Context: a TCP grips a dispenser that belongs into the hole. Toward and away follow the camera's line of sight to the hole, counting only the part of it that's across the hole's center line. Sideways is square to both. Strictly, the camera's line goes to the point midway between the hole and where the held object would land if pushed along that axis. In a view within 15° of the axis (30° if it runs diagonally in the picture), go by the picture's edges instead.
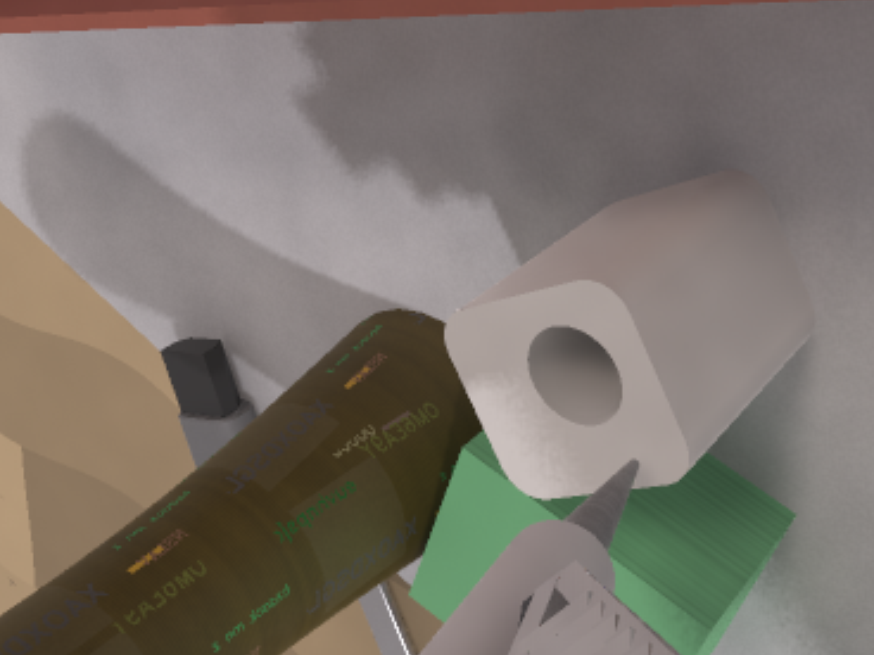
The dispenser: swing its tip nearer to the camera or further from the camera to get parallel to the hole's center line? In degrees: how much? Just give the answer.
23 deg nearer
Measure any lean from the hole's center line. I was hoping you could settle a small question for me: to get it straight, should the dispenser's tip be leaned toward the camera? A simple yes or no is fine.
Yes
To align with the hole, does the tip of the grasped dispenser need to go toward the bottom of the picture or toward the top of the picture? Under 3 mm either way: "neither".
up
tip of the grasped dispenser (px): (633, 464)
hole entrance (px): (574, 376)
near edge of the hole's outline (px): (603, 347)
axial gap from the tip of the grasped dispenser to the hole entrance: 2.3 mm
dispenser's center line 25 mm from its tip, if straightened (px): (533, 567)
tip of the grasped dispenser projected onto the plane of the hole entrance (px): (642, 456)
